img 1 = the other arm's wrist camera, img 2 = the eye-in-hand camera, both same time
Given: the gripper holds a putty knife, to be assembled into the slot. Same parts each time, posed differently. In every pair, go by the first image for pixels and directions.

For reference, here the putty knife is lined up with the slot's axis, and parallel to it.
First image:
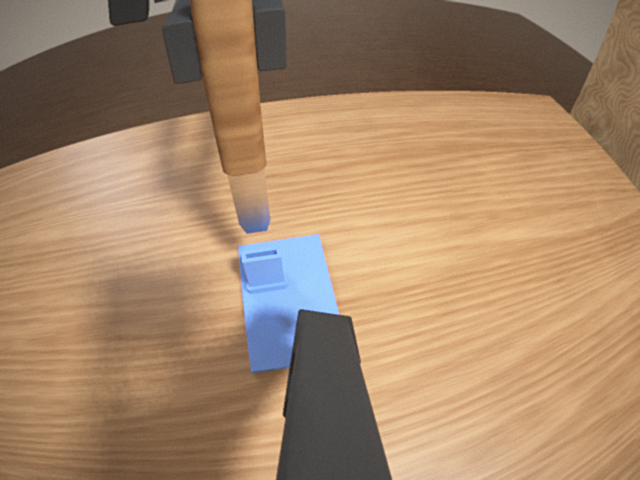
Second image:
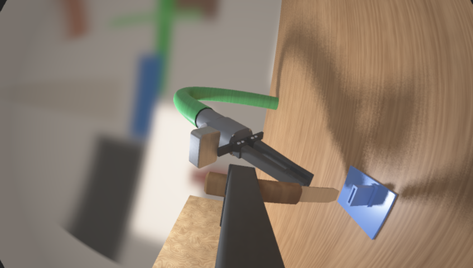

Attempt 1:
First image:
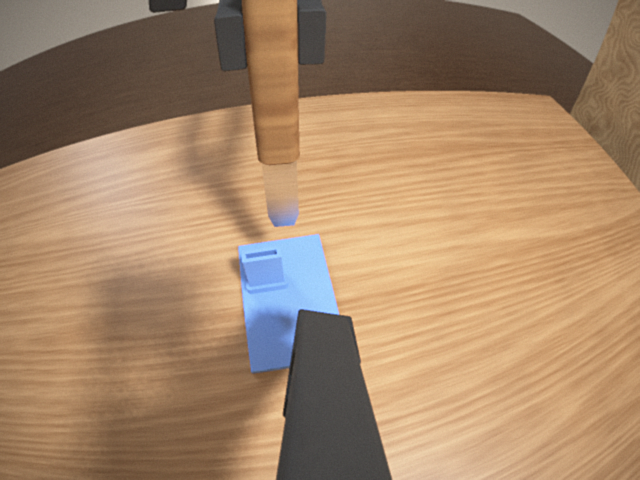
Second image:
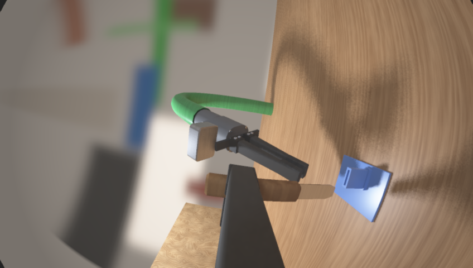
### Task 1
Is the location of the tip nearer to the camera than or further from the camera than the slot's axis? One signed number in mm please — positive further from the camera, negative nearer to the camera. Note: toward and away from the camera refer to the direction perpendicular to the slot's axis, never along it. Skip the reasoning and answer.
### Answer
4.3

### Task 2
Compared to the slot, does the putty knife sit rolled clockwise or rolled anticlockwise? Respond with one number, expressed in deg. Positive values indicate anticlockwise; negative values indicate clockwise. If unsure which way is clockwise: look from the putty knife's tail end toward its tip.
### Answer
-4

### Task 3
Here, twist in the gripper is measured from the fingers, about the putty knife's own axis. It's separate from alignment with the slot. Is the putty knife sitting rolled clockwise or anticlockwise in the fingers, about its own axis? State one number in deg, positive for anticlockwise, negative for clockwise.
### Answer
0
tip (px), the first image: (284, 225)

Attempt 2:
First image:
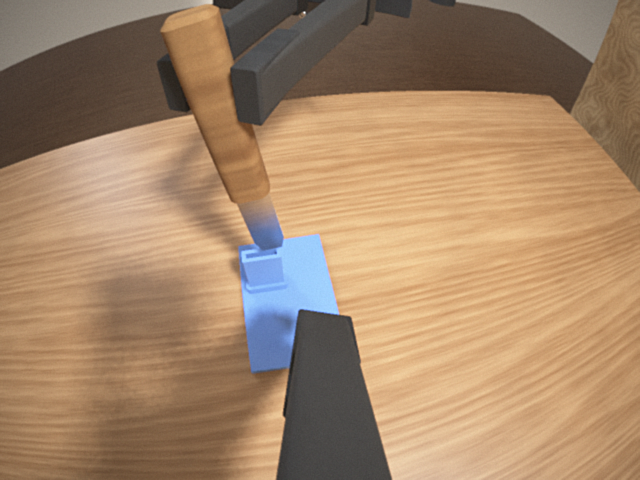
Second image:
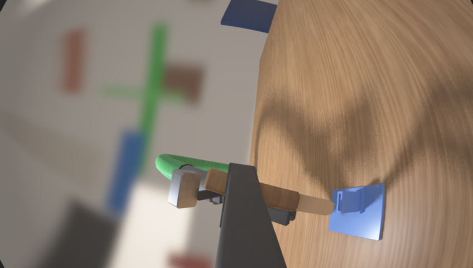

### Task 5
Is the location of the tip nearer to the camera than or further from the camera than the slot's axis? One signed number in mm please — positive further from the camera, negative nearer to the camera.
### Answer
-1.8

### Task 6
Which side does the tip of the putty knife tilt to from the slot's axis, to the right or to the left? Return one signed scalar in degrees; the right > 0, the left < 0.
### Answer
8

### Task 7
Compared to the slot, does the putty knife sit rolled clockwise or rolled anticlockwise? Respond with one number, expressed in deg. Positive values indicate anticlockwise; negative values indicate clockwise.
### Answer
-2

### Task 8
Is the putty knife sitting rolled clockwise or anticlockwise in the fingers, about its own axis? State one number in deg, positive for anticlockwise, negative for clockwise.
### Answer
29
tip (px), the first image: (272, 248)

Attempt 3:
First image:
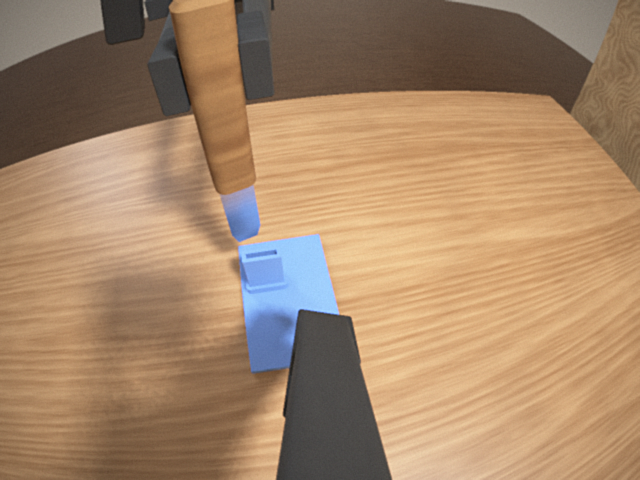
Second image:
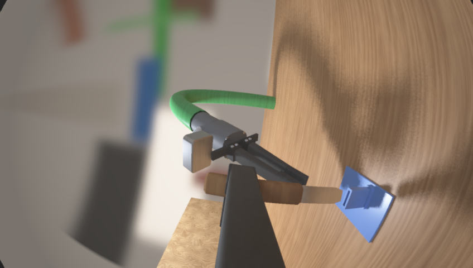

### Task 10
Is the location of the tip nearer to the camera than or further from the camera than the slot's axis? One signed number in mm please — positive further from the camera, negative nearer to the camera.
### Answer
3.8

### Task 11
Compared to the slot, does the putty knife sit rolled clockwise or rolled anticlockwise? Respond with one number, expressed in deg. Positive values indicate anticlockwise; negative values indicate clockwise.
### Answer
15

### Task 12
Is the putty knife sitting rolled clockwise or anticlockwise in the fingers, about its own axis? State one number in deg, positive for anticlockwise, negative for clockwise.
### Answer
15
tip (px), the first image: (248, 238)

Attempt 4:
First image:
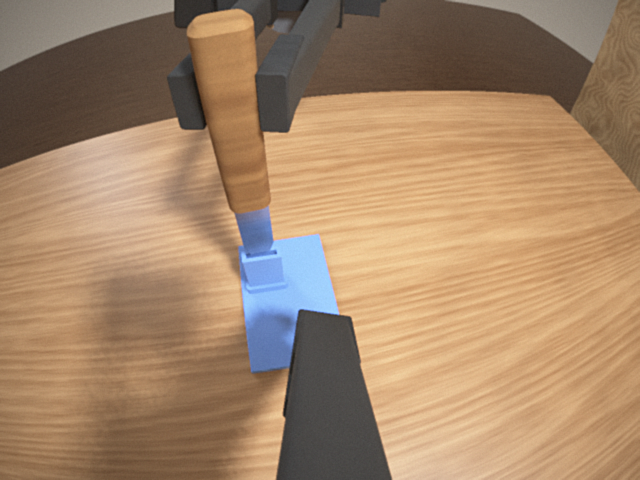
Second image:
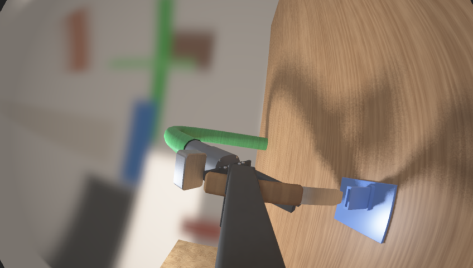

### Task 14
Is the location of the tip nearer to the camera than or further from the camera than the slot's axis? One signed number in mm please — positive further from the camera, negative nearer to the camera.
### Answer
-2.2

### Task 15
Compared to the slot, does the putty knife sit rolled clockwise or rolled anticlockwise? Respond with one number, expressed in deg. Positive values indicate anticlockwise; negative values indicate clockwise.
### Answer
4

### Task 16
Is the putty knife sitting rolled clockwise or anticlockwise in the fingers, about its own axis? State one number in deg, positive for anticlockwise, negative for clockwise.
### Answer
21
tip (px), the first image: (260, 251)

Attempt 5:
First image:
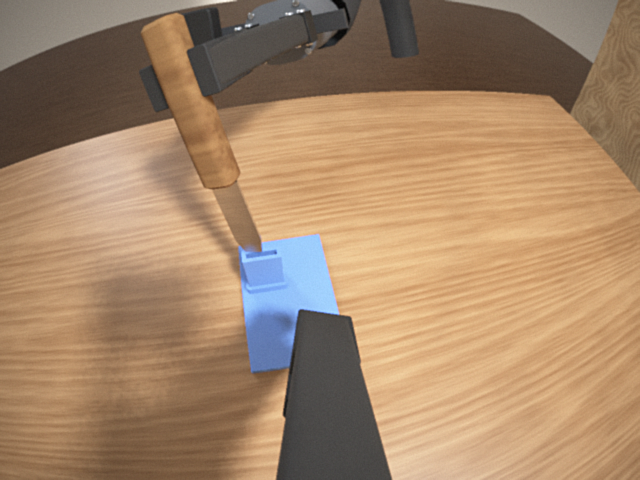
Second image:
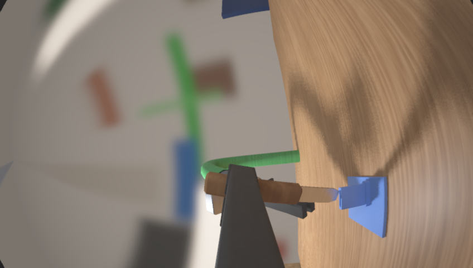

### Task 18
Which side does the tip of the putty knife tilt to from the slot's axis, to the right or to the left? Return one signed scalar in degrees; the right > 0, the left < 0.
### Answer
10

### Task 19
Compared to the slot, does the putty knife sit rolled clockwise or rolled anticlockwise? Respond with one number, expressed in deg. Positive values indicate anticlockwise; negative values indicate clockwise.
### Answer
-23

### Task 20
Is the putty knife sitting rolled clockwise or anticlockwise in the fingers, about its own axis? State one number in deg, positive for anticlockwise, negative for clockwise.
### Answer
0
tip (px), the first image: (254, 251)
